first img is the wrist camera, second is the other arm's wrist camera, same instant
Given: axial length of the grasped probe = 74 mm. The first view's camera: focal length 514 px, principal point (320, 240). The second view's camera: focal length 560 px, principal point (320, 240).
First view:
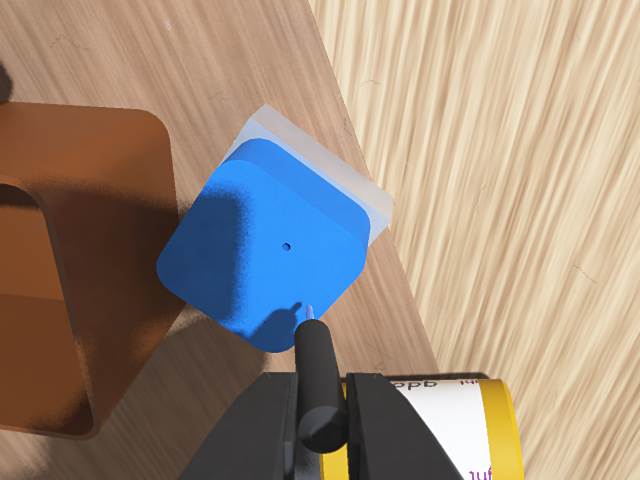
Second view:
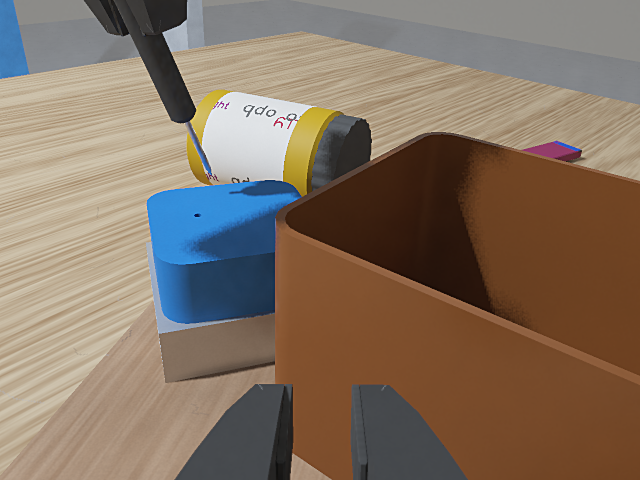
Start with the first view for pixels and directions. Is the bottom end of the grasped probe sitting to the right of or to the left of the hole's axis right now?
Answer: right

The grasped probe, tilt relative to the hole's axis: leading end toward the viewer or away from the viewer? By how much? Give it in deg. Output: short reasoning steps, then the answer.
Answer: Leading end at (308, 304)
50 mm back along its center line: (317, 376)
If it were straight, that would be at (272, 420)
The difference has a component of 48.6 px toward the viewer
At about 3.14 px/mm, that's 48.6 / 3.14 = 15.5 mm
Its back end leans asin(15.5 / 50) = 18° that way, so its leading end points away from the viewer
Answer: away, 18°

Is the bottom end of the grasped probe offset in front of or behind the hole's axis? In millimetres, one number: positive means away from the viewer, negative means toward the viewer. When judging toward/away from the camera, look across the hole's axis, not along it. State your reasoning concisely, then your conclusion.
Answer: The first view: leading end at (308, 304), hole at (286, 247)
The second view: leading end at (211, 175), hole at (197, 215)
Let g be the gap along the axis, d the offset away from the first view's camera, and s the offset to the right in the first view
s ≈ 13.2 mm
In the first view it looks 14.1 mm out along the axis: 0.5 g + 0.86 d - 0.07 s = 14.1
In the second view it looks 15.3 mm out along the axis: 0.88 g + 0.18 d + 0.43 s = 15.3
Solving: g = 8.4 mm, d = 12.6 mm
Answer: 12.6

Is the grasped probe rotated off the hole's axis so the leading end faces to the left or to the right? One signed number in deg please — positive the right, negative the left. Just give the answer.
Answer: -7
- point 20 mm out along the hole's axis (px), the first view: (272, 278)
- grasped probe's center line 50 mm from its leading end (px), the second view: (155, 52)
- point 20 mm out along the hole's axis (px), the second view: (194, 165)
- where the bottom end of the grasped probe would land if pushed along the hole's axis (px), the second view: (212, 194)
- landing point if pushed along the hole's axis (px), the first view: (312, 291)

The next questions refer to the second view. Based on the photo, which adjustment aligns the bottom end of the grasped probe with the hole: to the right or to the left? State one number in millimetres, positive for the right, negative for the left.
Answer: -6.2

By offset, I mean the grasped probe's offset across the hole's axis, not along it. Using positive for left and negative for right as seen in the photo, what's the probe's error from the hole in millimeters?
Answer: -6.2 mm
